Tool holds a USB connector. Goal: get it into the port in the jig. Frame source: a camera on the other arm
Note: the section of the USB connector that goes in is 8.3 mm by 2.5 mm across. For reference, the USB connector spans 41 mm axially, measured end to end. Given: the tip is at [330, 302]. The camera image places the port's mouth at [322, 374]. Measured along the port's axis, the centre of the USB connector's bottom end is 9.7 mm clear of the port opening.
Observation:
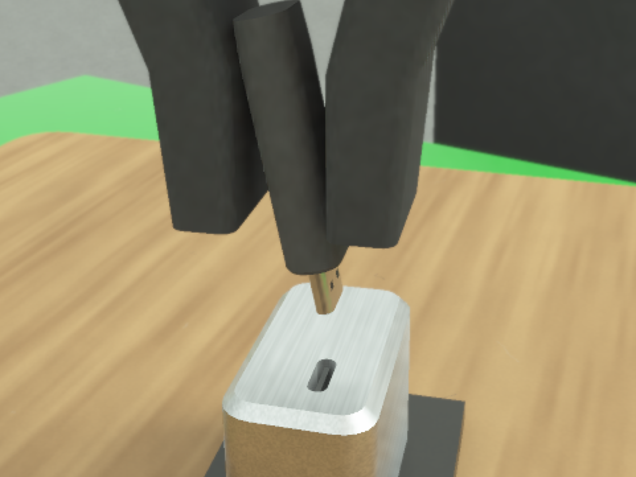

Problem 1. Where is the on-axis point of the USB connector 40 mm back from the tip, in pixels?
[268, 15]
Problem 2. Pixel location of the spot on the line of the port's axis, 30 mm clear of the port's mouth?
[319, 169]
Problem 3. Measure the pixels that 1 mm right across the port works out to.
7.3
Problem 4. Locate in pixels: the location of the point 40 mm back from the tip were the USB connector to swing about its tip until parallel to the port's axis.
[327, 10]
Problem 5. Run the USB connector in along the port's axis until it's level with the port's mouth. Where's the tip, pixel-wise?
[331, 364]
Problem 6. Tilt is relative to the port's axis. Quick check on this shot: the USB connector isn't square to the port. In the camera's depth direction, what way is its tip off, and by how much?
Toward the camera, 2°
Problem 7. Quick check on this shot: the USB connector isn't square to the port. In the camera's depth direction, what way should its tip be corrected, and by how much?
Away from the camera, 2°
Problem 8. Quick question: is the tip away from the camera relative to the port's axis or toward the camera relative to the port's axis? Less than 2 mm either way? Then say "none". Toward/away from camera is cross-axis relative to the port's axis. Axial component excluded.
away
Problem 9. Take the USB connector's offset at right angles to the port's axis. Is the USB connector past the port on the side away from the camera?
Yes
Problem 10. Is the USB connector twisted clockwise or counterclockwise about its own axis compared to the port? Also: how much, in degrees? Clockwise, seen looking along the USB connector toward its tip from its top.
0 degrees
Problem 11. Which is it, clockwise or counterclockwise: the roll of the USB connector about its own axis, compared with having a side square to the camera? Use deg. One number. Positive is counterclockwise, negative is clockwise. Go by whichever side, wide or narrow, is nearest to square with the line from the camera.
-18
